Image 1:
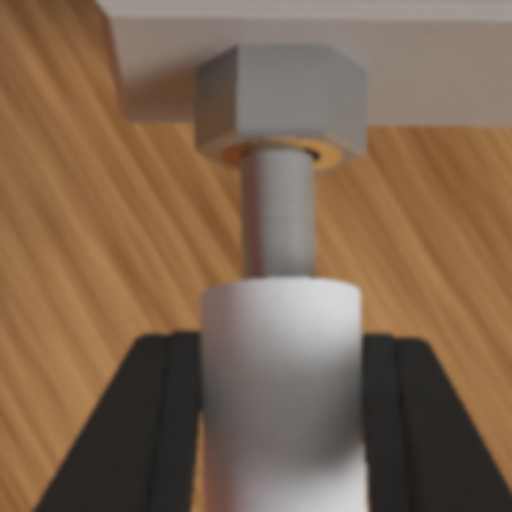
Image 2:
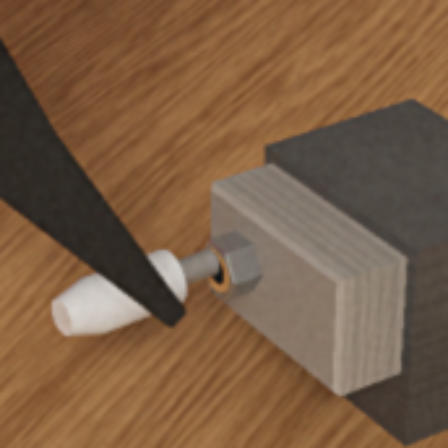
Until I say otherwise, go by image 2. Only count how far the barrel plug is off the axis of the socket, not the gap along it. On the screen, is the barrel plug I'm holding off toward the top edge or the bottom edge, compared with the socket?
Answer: top
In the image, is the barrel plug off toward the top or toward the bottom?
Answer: Top
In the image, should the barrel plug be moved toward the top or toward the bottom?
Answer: Bottom
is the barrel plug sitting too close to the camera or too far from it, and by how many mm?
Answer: too close to the camera, 1.1 mm
